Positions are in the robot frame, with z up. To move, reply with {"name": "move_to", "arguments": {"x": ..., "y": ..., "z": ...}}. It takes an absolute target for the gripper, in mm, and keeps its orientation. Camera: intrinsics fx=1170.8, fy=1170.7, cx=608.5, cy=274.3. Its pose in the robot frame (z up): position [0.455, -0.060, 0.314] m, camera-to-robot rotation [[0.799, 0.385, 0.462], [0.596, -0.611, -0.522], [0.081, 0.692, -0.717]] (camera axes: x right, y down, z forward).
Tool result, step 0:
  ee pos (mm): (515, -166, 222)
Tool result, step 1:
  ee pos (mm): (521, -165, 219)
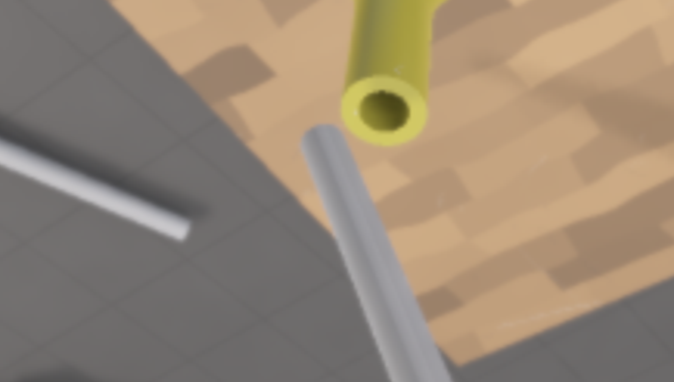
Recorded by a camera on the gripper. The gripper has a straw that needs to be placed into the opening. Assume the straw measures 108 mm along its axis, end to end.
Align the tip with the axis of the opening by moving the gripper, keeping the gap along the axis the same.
{"name": "move_to", "arguments": {"x": 529, "y": -160, "z": 219}}
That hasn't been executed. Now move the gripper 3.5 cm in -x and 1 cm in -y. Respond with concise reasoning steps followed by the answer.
Now at (521, -165, 219)
Move by (-35, -10, 0)
x: 521 - 35 = 486
y: -165 - 10 = -175
z: 219 + 0 = 219
Final answer: {"name": "move_to", "arguments": {"x": 486, "y": -175, "z": 219}}
